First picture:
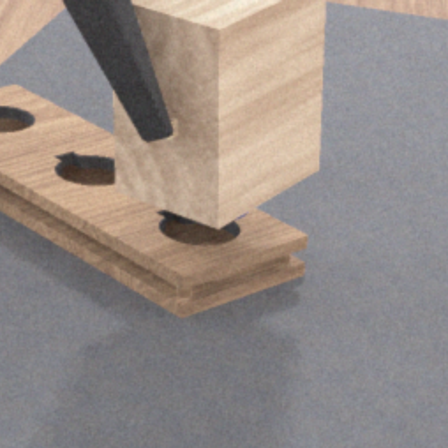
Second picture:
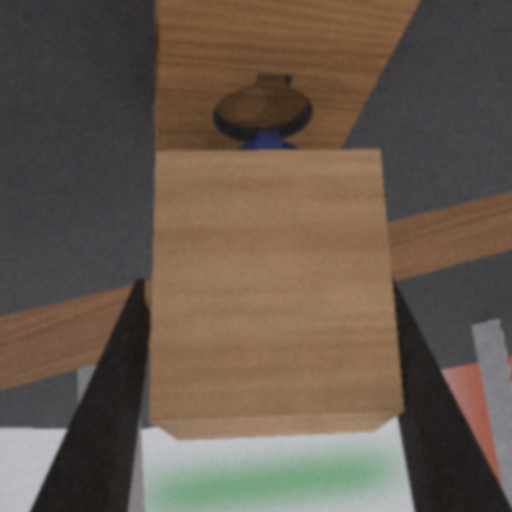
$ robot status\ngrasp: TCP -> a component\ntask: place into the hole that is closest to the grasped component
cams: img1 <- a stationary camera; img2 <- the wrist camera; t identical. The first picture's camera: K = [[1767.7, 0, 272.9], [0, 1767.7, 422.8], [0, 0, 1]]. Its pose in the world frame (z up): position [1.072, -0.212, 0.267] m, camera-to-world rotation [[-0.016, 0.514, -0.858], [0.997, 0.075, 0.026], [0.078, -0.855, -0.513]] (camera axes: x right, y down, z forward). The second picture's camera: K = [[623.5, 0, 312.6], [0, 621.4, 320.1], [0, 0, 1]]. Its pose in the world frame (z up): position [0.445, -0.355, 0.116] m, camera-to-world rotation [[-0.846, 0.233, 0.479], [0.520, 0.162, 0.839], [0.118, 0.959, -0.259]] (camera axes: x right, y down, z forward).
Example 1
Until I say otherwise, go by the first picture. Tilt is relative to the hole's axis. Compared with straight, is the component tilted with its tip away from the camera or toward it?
It's tilted with its tip away from the camera.

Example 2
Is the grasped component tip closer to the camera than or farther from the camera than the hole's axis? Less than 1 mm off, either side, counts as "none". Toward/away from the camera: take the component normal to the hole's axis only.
Closer

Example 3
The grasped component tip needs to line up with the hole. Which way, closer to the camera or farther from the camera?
Farther

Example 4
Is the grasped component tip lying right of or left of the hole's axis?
Right

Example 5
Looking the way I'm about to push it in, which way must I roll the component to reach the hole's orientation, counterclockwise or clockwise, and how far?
Clockwise, 11°.

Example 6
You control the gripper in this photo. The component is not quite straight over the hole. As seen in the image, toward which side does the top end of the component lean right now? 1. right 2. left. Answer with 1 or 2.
2

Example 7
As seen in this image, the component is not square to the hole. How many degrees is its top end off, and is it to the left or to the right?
3 degrees, to the left

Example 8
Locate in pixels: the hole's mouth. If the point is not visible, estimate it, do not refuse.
[199, 227]

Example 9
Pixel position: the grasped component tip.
[218, 208]

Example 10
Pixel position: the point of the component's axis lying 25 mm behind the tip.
[219, 139]

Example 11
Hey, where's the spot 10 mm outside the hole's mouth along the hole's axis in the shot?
[201, 200]

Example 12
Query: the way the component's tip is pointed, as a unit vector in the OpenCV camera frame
[-0.02, 0.83, 0.55]

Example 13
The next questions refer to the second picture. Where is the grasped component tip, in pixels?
[268, 158]

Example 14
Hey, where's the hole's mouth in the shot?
[263, 116]

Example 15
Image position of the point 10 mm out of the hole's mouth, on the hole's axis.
[266, 148]

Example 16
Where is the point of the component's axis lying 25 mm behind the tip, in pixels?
[271, 239]

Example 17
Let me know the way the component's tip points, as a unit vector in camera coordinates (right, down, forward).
[-0.05, -0.96, 0.28]

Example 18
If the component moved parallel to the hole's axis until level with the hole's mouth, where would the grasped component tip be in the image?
[265, 130]

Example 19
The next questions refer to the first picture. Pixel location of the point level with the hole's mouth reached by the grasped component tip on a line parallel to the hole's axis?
[217, 233]
